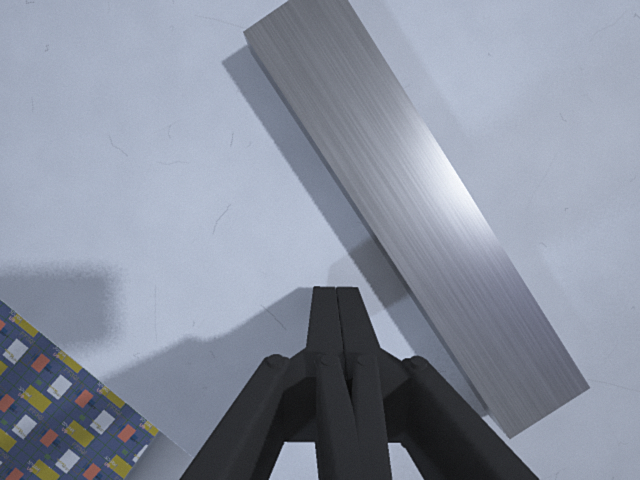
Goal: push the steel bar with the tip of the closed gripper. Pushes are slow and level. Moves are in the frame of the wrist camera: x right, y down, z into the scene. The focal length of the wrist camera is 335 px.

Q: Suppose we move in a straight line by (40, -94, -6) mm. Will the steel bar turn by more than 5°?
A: Yes.

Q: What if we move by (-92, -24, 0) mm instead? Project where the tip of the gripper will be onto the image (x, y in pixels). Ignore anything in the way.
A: (130, 255)

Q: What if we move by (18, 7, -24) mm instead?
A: (385, 341)
